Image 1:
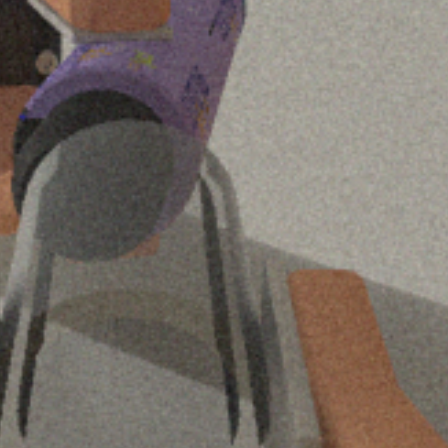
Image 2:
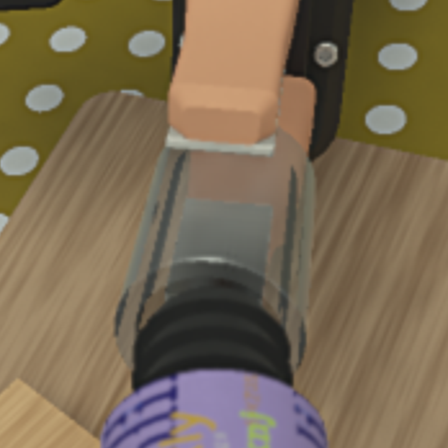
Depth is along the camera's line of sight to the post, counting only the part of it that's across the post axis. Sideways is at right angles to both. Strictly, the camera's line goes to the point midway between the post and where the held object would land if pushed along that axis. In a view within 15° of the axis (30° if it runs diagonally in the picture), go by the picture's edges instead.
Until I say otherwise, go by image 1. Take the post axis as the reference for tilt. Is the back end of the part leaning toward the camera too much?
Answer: No

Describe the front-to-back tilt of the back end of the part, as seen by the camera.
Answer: Leaning away from the camera

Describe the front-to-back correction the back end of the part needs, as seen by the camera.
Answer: Leaning toward the camera

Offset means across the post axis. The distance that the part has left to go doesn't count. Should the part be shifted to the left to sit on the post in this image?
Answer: Yes

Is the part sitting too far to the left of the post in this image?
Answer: No

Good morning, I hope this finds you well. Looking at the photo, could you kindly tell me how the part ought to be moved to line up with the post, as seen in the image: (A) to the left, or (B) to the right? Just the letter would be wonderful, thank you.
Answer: A

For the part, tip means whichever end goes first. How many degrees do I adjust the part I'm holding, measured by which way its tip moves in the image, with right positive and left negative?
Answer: 10°

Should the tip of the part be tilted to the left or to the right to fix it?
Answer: The tip should be tilted to the right.
